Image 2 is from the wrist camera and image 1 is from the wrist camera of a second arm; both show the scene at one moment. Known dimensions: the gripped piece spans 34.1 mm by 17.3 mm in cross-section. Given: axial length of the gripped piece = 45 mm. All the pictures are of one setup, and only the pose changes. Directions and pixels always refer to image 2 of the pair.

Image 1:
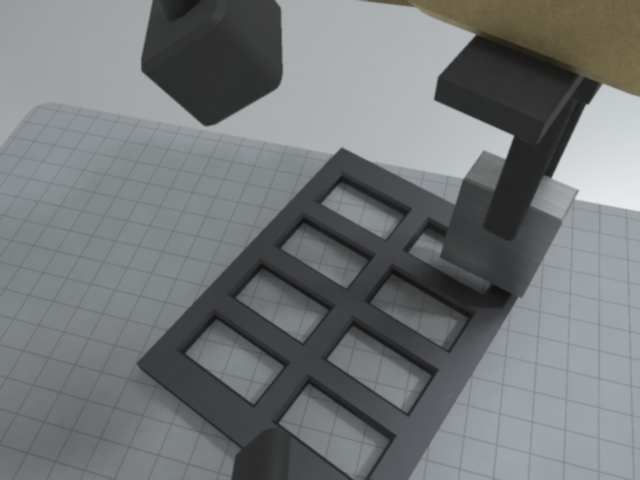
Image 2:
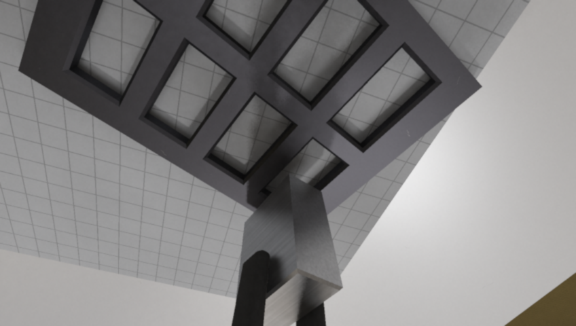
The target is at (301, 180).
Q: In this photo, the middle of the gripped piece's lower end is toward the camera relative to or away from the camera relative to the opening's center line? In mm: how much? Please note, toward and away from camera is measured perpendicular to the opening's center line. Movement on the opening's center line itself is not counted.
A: 10.1 mm away
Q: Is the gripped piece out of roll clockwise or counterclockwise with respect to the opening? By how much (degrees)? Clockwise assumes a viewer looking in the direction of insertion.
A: 2.6° counterclockwise
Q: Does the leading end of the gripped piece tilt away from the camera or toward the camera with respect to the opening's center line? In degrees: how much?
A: 2.6° toward
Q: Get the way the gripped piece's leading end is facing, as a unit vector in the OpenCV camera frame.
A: [-0.05, -0.56, 0.82]

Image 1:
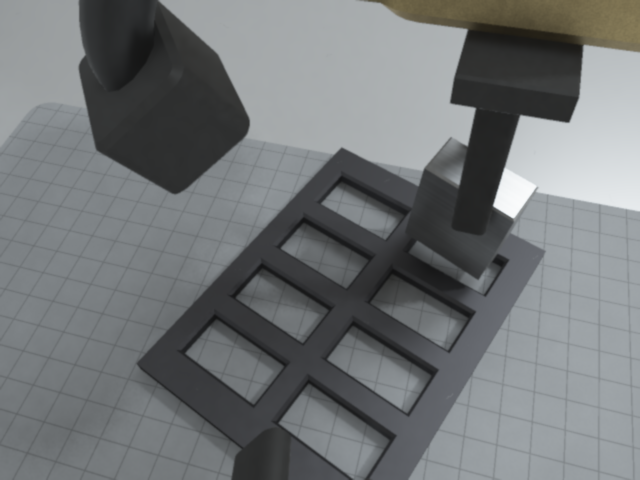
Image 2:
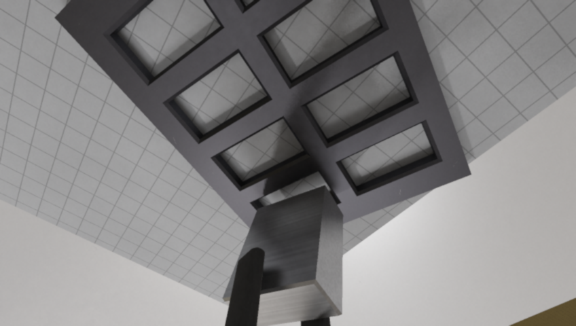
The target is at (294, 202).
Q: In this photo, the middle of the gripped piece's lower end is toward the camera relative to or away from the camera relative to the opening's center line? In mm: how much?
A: 1.8 mm toward
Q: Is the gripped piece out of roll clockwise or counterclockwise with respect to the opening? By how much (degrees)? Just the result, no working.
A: 1.7° clockwise
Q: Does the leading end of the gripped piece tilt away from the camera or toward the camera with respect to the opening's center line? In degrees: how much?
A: 0.7° toward
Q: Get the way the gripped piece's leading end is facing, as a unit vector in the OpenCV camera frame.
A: [0.17, -0.53, 0.83]

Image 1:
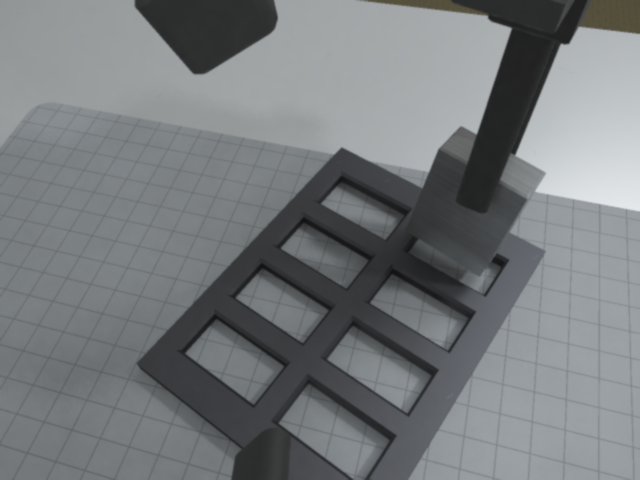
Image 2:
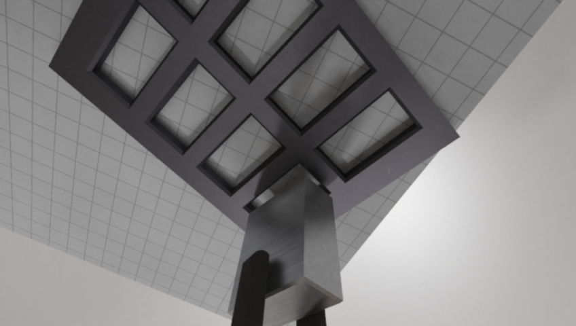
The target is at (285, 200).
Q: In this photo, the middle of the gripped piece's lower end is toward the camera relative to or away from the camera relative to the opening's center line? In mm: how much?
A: 2.6 mm toward
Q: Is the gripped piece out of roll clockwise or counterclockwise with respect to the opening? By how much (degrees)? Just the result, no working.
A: 0.6° clockwise
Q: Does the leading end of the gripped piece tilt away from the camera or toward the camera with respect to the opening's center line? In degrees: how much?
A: 10.0° toward
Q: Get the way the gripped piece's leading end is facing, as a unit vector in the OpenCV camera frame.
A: [0.05, -0.60, 0.80]

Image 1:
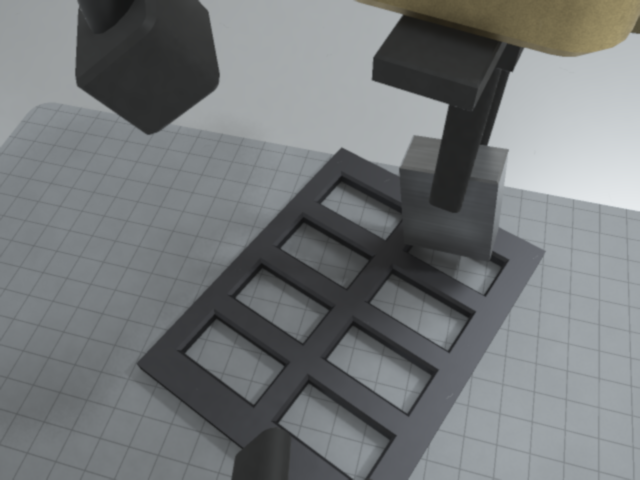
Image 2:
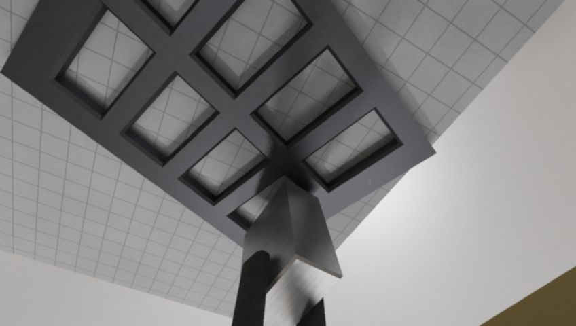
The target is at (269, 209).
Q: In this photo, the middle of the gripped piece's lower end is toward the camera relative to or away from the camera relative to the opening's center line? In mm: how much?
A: 1.4 mm toward
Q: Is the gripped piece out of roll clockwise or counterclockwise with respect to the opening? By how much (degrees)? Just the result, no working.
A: 14.2° counterclockwise
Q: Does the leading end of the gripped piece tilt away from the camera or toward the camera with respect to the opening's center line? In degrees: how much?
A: 7.0° away
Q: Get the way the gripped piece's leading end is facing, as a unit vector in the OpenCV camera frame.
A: [-0.07, -0.42, 0.90]
